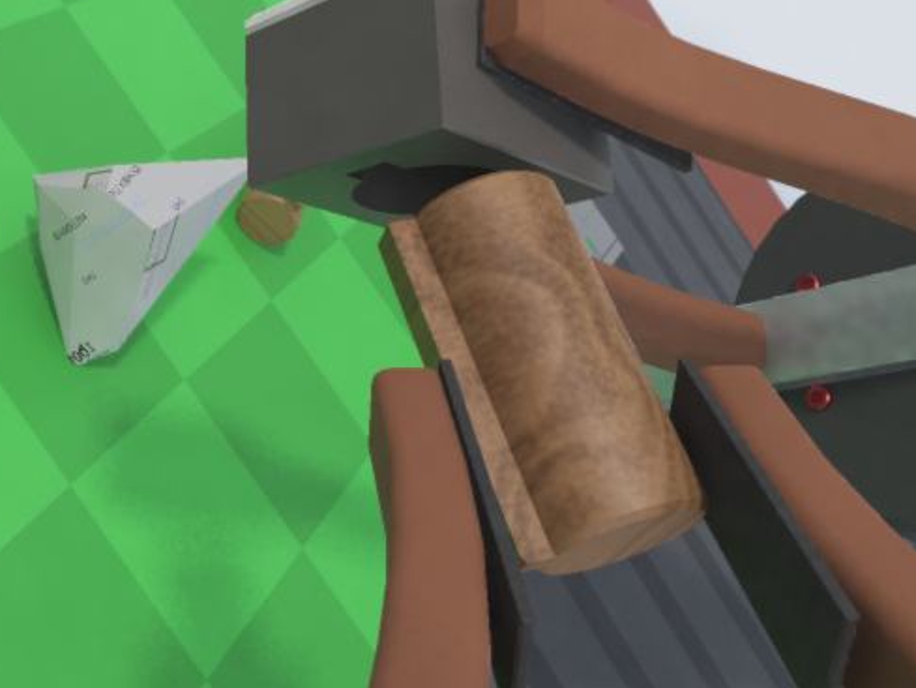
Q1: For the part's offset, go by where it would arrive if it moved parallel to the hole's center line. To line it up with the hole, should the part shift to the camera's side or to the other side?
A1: the other side
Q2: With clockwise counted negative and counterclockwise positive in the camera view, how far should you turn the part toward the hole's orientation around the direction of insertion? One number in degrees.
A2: -33°
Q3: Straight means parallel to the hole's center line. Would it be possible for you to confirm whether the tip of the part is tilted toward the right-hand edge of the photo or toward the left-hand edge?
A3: It is tilted toward the left-hand edge.
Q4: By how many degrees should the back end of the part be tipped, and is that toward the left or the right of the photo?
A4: 17°, toward the left.
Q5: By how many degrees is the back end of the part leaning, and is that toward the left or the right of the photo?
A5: 17°, toward the right.
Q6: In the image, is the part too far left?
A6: No
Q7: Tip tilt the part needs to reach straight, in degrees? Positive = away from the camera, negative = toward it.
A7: -10°
